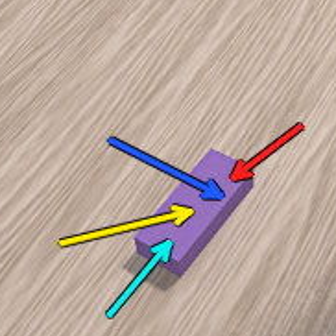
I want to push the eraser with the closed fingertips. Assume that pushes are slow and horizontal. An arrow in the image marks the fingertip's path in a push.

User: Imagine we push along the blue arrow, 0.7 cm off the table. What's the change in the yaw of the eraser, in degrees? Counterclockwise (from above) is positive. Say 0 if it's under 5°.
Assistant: -36

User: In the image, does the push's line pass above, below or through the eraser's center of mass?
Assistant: Above it

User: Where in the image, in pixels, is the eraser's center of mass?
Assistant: [196, 210]

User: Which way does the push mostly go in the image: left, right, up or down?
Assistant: right

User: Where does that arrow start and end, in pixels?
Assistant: From [111, 140] to [220, 195]
